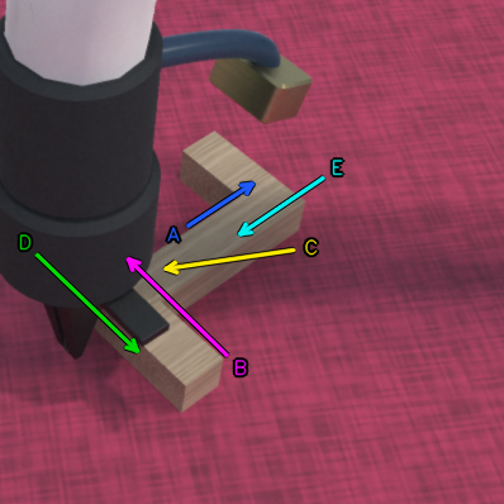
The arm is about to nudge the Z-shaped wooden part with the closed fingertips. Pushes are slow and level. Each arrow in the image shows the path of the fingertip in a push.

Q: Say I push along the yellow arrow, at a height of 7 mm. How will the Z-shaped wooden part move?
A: It slides, and turns counterclockwise by about 20° (seen from above).
